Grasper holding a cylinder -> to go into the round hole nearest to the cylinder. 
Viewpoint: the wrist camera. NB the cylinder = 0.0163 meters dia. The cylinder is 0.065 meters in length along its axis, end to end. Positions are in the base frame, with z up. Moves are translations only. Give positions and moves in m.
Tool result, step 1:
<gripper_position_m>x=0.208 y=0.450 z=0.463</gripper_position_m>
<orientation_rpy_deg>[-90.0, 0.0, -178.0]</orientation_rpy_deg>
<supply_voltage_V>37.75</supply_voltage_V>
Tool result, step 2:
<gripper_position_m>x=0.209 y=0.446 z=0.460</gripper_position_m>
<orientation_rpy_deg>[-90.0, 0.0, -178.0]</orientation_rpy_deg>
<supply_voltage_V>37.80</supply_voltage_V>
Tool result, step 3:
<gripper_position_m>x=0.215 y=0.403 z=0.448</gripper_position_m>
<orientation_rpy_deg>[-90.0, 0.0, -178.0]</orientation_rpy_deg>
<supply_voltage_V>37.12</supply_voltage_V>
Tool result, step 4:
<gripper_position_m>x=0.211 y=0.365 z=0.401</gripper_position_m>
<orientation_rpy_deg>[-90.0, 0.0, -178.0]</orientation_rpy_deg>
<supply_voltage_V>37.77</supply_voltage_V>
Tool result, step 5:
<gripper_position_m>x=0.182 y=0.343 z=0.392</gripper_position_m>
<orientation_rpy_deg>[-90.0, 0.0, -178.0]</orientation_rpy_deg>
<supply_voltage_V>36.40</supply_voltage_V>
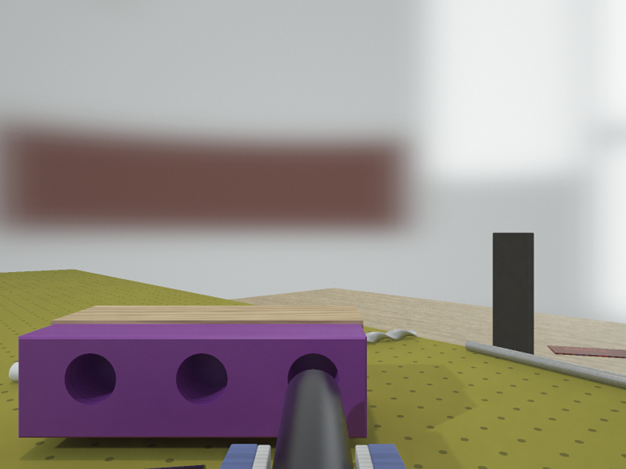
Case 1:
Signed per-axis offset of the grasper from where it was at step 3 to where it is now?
x=-0.033 y=-0.060 z=-0.056

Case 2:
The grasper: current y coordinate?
0.343 m
